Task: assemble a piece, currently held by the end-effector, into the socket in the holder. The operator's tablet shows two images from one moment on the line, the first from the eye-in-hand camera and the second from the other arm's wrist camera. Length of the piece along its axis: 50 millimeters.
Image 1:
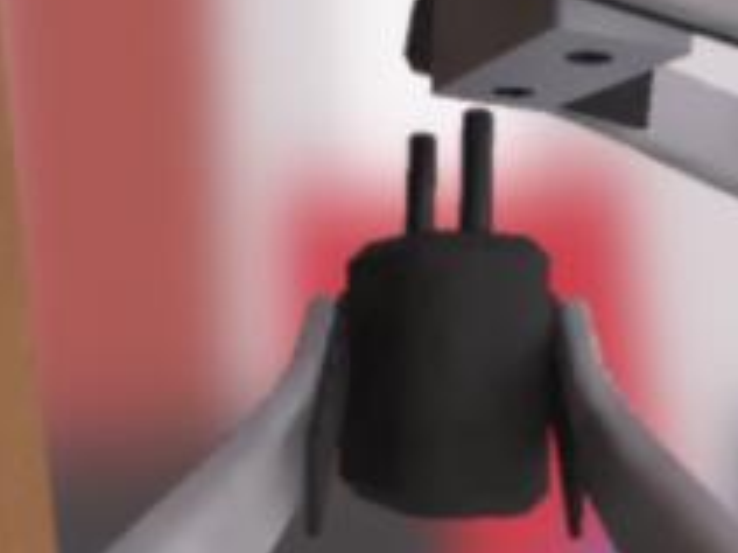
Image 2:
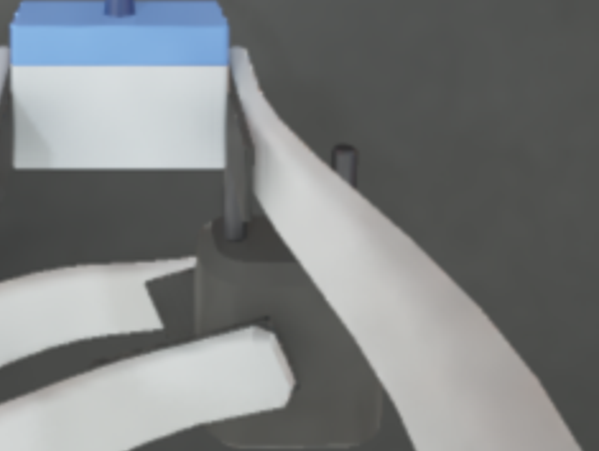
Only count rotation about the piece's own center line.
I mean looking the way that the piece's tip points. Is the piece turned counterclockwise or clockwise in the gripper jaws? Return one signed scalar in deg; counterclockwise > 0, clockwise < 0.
-23.6
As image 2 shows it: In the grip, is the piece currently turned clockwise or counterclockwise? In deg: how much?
counterclockwise, 23.6°
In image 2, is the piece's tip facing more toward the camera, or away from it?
toward
